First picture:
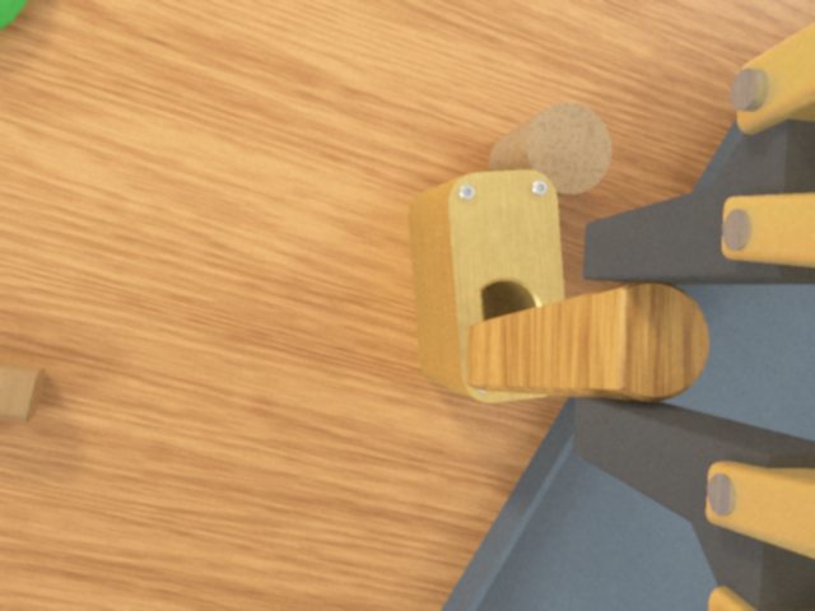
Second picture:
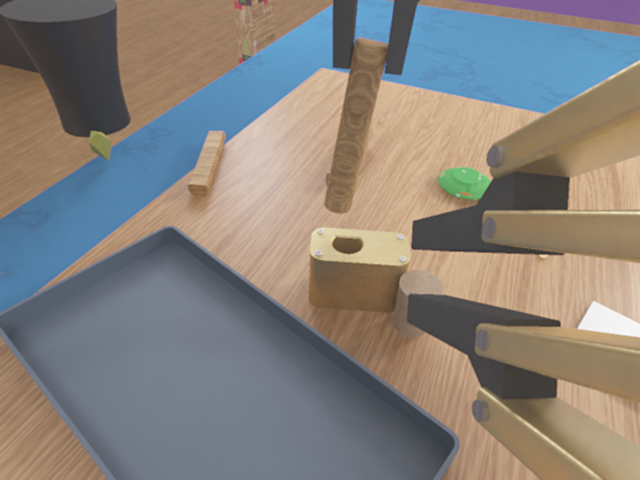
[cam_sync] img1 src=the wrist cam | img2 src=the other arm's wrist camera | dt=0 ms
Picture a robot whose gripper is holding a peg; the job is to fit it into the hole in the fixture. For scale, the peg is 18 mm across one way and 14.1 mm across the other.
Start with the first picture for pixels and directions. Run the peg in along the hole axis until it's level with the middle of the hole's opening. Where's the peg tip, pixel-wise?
(463, 350)

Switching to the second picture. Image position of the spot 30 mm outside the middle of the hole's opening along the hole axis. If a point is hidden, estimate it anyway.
(351, 206)

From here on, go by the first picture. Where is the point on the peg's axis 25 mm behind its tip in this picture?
(511, 353)

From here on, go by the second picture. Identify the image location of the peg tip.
(337, 206)

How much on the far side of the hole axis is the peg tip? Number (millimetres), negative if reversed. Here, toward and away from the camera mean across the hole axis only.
13

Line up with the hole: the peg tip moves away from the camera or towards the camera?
towards

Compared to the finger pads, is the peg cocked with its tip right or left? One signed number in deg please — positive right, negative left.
-6

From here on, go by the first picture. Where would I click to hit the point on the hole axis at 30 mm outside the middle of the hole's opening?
(548, 320)

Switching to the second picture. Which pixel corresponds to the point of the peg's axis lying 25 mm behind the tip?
(344, 173)

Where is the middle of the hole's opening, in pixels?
(347, 242)

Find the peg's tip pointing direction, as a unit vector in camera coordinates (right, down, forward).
[-0.16, 0.78, 0.61]

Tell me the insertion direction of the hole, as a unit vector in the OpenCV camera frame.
[-0.04, 0.73, 0.68]

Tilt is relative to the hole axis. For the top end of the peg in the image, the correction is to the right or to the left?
left

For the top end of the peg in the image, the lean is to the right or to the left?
right

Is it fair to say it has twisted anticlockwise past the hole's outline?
No

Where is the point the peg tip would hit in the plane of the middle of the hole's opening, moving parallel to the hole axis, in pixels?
(335, 229)

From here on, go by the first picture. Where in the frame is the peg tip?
(485, 356)

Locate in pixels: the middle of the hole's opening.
(506, 316)

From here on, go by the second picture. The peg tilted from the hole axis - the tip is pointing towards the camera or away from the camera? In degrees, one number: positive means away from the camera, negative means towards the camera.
-5
